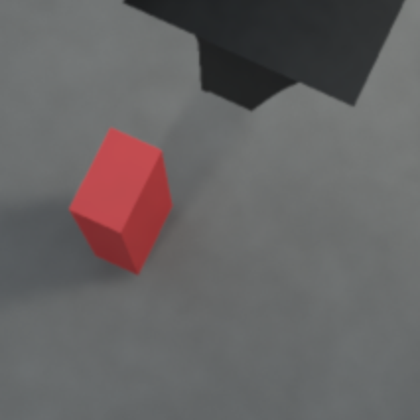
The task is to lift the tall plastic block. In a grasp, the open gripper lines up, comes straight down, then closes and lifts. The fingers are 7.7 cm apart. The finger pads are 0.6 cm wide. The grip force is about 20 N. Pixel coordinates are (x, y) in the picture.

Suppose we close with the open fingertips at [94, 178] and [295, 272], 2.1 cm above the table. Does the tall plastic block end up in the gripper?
Yes
